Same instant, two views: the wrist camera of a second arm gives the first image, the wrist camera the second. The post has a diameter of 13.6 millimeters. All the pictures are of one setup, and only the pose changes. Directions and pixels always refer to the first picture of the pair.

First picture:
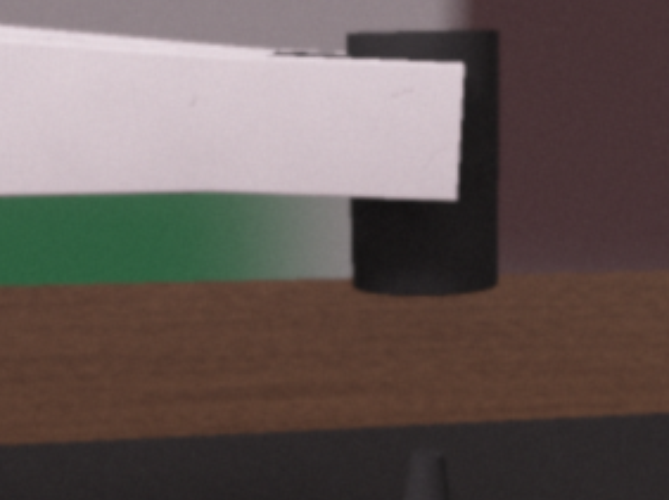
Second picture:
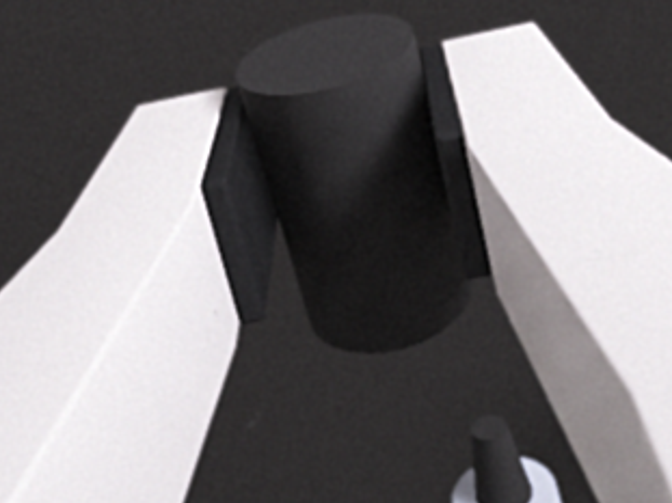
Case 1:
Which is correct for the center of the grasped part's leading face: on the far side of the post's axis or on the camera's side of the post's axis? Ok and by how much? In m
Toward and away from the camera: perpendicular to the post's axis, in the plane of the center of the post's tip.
Far side, 0.0073 m

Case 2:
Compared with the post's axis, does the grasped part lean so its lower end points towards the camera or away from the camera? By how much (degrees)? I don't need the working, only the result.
0°
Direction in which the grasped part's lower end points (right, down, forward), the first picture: [0.02, 0.95, 0.30]

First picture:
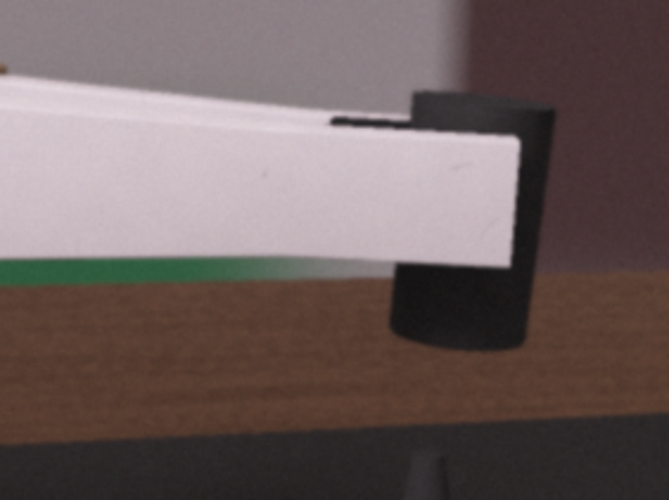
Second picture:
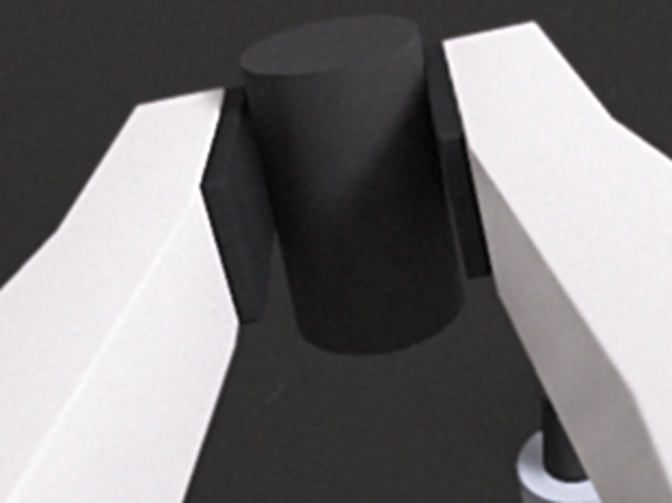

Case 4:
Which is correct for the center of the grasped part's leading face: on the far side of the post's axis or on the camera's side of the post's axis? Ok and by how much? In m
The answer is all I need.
Far side, 0.0170 m

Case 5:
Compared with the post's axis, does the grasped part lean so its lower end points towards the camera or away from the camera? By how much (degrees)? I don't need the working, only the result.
Away, 2°
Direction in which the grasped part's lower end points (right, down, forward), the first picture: [-0.10, 0.93, 0.35]

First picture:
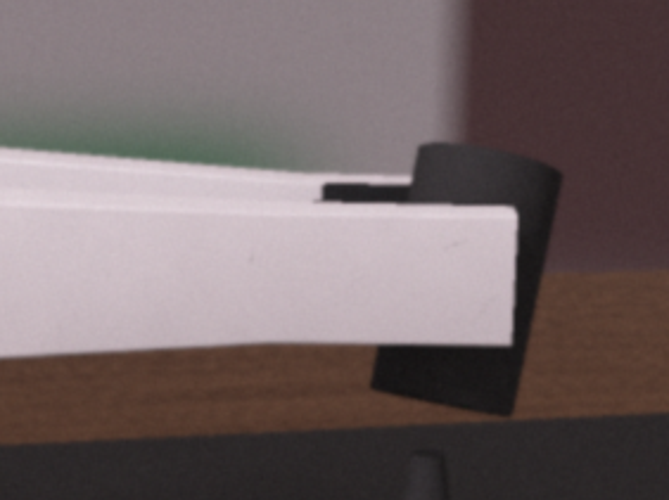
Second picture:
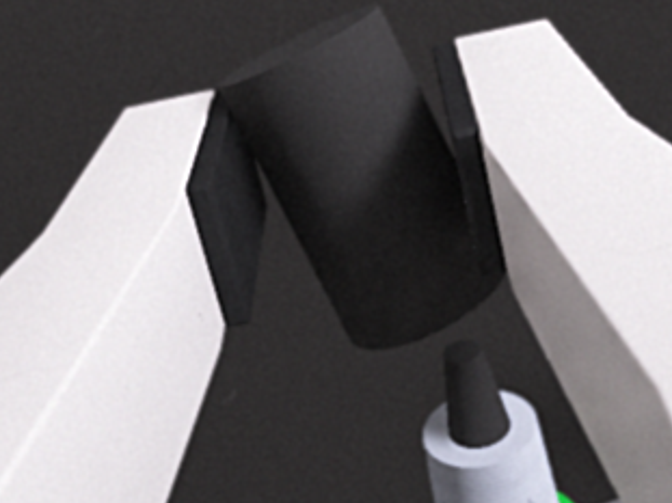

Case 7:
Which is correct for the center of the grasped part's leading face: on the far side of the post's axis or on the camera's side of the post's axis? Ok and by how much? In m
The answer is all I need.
Far side, 0.0023 m

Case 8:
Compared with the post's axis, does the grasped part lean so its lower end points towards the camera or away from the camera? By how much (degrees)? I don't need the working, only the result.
Towards, 15°
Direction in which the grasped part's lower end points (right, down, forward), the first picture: [-0.20, 0.98, 0.07]
